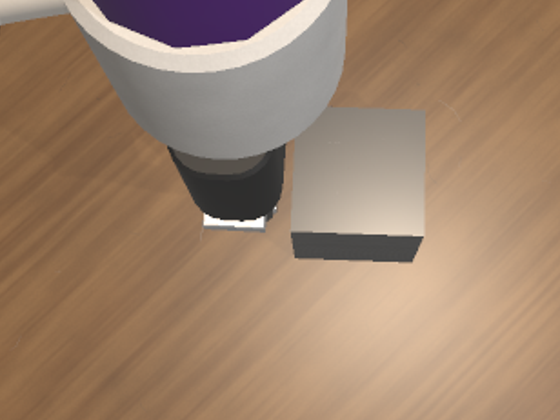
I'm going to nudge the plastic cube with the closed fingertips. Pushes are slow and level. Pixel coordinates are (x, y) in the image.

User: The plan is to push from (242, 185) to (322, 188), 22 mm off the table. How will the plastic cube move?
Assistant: It slides along with almost no turn.
